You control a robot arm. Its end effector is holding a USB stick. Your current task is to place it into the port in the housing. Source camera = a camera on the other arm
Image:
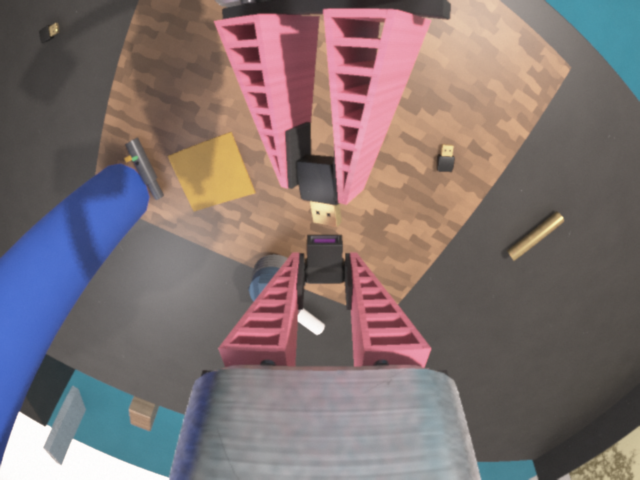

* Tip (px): [327, 222]
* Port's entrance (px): [324, 239]
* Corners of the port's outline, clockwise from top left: [311, 236], [338, 236], [338, 242], [310, 242]
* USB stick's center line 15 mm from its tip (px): [322, 191]
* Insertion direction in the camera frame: [0.00, 0.81, 0.59]
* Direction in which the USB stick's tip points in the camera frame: [0.13, 0.81, 0.58]
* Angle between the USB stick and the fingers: 7.5 degrees
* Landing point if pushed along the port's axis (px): [327, 244]
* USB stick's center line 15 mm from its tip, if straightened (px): [327, 191]
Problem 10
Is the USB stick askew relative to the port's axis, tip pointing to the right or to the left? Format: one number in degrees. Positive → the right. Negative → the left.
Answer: 7.5
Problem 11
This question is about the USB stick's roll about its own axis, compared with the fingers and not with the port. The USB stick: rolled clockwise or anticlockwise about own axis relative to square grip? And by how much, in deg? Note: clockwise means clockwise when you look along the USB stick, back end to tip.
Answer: 0.2 degrees anticlockwise
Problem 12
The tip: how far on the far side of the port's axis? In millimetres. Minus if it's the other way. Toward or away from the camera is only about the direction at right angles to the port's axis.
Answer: -3.9
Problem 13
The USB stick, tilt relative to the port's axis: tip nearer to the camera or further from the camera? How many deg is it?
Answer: 0.4 degrees nearer
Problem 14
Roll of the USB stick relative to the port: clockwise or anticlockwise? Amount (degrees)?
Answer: 30.9 degrees clockwise
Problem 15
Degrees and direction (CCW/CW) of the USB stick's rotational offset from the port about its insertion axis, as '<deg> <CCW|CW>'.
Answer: 30.9 CW
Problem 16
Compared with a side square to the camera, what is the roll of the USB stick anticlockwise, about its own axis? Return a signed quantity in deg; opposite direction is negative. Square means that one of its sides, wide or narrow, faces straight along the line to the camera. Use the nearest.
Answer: -35.0
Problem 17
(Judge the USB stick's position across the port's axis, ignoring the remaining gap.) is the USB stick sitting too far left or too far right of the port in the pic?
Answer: too far right
